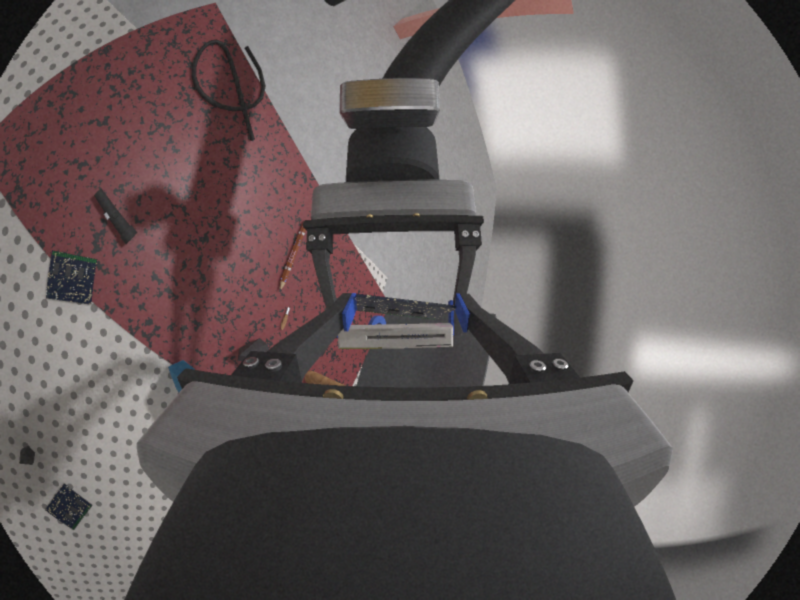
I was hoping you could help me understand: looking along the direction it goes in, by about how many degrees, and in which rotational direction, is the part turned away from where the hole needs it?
7.8° clockwise
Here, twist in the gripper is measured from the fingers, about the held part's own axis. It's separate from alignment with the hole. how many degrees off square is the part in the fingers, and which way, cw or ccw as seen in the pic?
4.7° cw
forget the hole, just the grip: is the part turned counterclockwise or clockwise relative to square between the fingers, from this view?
clockwise
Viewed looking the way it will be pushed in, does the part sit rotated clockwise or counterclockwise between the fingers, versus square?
clockwise
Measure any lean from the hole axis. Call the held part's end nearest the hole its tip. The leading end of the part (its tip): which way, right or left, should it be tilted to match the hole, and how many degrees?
Right, 8.2°
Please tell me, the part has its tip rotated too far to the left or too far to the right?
Too far to the left.
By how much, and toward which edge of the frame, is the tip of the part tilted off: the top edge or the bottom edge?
17.1° toward the bottom edge
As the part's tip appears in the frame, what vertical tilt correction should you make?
Tip tilted up
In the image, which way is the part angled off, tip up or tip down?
Tip down
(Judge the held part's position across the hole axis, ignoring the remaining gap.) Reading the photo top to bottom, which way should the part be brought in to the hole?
Toward the bottom
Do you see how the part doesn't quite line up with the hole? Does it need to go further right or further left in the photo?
It needs to go further right.
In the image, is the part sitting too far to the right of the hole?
No
